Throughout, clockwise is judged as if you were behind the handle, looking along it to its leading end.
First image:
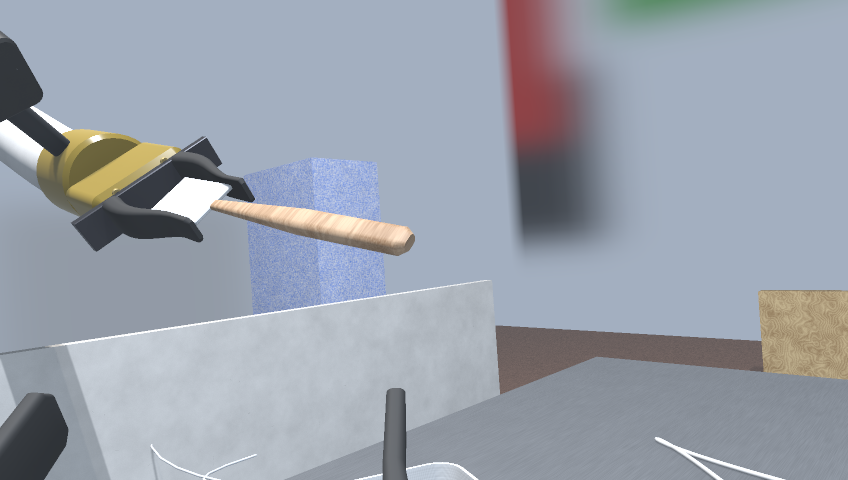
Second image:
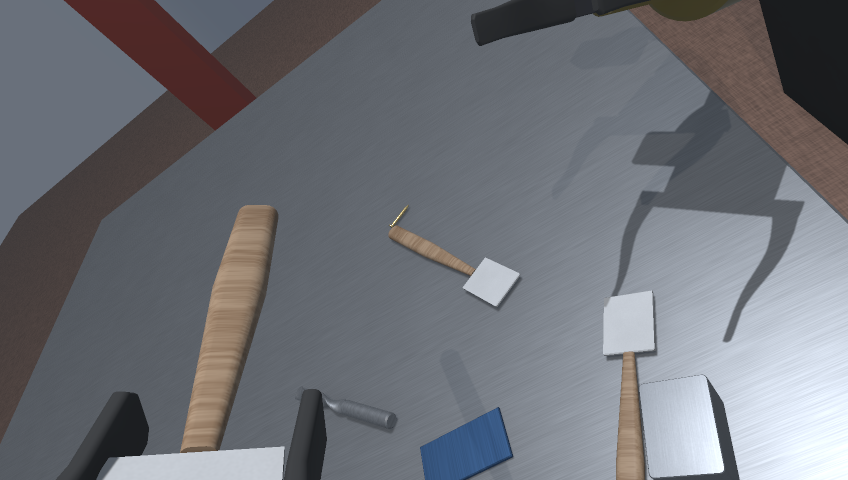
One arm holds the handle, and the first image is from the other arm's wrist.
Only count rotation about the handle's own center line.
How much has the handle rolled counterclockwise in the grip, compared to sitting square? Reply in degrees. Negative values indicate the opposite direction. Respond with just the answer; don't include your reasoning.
-4
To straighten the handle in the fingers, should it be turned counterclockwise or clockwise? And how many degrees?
4 degrees counterclockwise
